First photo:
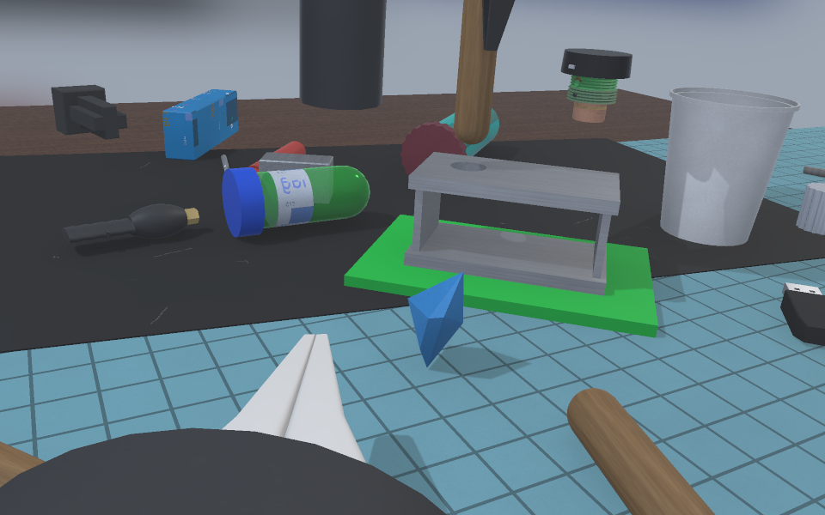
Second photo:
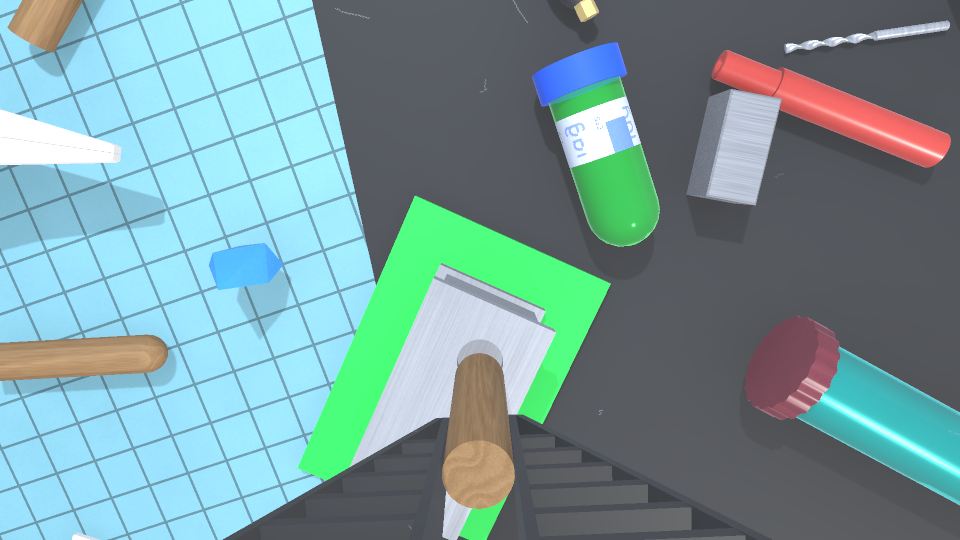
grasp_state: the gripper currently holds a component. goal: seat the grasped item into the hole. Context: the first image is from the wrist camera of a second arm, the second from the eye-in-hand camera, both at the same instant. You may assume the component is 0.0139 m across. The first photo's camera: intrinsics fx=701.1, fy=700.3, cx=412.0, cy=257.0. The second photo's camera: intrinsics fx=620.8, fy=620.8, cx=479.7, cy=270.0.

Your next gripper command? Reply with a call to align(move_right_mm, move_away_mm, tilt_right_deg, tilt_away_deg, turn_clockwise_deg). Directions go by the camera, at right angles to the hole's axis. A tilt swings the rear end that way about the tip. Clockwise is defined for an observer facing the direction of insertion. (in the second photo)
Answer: align(0.1, 0.1, 0, 0, 0)
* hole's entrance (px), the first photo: (468, 166)
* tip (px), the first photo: (470, 143)
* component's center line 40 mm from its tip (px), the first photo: (479, 37)
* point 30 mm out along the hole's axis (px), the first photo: (475, 89)
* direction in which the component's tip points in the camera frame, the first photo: [-0.06, 0.93, 0.38]
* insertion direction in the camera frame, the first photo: [-0.06, 0.93, 0.38]
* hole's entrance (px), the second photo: (480, 362)
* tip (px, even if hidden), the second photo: (479, 370)
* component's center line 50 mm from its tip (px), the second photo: (478, 441)
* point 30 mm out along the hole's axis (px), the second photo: (479, 395)
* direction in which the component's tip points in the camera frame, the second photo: [0.00, -0.14, 0.99]
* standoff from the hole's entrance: 9.0 mm
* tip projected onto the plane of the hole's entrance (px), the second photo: (479, 361)
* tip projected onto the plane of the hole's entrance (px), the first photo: (468, 166)
